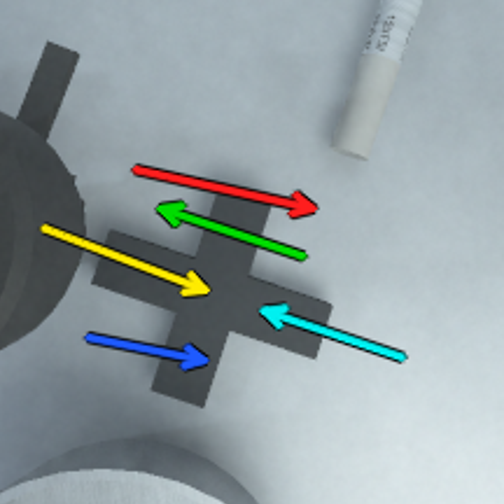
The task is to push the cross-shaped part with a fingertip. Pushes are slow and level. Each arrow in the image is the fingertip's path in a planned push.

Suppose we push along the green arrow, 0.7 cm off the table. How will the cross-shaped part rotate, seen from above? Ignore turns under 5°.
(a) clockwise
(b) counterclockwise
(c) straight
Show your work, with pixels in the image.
The push goes from (302, 256) to (161, 208).
In the image, it goes mostly left.
The center of mass is at (212, 293).
The push's line passes above the center of mass.
Pushing left, above the center of mass, turns it counterclockwise.
Answer: b
